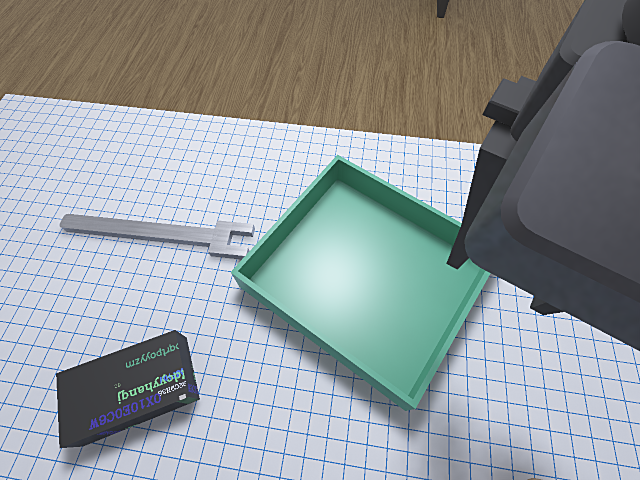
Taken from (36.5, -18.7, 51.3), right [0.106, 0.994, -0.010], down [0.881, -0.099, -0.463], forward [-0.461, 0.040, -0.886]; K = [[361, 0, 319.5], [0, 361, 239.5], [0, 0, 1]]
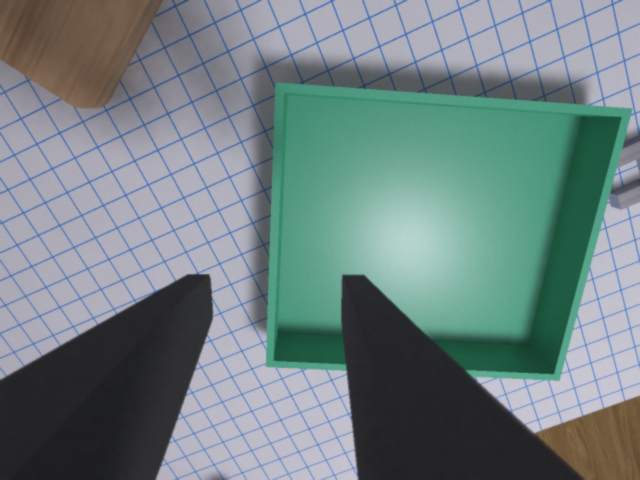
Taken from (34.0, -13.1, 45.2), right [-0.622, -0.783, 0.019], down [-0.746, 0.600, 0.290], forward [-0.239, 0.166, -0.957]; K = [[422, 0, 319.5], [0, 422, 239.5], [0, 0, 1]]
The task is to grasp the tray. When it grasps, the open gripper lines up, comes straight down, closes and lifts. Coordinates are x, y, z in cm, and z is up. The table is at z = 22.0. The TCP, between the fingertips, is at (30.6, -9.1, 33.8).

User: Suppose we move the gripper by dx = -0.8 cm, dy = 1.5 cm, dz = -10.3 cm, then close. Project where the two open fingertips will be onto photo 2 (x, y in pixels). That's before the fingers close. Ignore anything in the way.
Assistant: (244, 241) and (315, 241)

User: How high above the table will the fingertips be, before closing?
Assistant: 1.4 cm

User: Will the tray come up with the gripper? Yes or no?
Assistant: Yes

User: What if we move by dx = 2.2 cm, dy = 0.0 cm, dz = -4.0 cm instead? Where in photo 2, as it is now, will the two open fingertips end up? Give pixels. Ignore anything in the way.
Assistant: (195, 208) and (297, 209)

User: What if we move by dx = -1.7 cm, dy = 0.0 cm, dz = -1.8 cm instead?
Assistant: (257, 309) and (367, 309)
